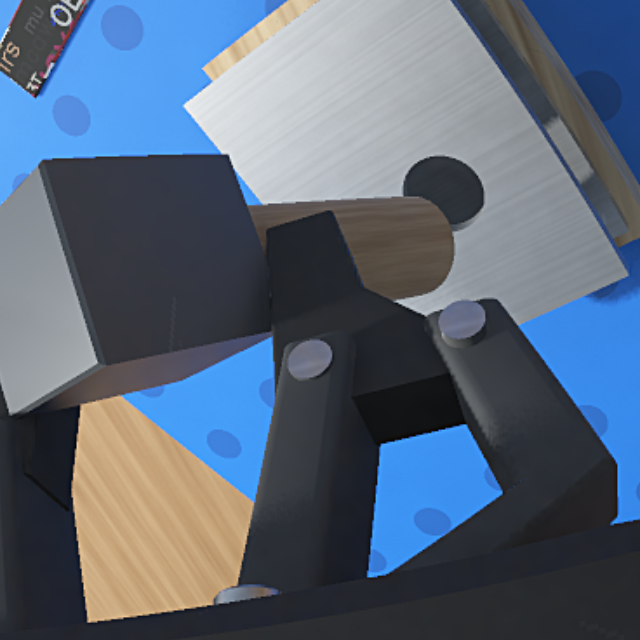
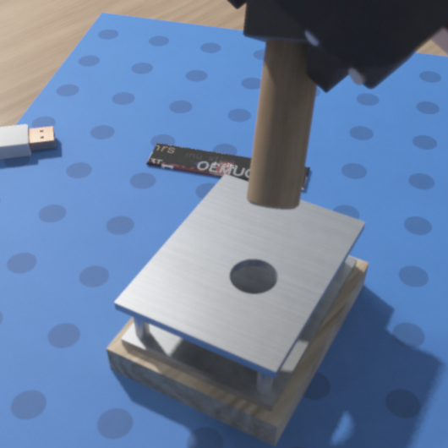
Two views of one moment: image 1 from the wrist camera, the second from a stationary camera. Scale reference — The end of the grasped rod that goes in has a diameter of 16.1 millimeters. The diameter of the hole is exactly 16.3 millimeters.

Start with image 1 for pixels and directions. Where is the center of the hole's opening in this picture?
[443, 194]

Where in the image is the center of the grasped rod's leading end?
[416, 245]

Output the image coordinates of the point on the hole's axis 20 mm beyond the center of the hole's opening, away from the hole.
[423, 242]

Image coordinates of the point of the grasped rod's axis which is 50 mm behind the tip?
[177, 276]

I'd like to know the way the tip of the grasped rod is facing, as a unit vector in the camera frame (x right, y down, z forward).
[0.76, -0.16, 0.63]

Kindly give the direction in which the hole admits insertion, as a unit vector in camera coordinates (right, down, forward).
[0.41, -0.57, 0.72]

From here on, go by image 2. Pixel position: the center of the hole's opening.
[253, 276]

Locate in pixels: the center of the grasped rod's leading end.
[272, 204]

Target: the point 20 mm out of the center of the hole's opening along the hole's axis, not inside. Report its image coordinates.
[256, 231]

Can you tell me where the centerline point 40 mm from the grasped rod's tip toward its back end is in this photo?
[291, 64]

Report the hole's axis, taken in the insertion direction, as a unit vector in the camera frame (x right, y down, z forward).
[-0.01, 0.64, 0.77]

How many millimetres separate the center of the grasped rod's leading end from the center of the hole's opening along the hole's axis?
30 mm

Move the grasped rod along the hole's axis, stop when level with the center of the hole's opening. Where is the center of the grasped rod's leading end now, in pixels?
[267, 273]

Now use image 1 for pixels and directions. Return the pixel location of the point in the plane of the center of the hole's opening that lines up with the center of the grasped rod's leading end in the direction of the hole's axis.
[447, 173]

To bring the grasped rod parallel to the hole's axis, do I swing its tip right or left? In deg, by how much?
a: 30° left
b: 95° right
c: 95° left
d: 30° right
a

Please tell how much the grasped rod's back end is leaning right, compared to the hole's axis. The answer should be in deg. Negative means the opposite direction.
-30

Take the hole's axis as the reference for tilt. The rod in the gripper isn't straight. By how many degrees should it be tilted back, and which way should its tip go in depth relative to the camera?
11°, tip toward the camera

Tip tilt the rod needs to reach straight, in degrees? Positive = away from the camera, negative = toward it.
-11°

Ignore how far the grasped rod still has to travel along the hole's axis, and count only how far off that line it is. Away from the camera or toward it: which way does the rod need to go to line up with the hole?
away

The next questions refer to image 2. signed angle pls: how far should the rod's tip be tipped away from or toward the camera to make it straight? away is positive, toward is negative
+31°

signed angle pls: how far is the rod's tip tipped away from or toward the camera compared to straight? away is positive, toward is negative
-31°

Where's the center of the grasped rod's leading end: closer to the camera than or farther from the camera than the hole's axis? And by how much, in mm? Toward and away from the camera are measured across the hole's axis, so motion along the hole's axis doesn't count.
farther, 2 mm

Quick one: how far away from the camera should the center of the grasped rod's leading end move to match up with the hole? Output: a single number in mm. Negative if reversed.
-2
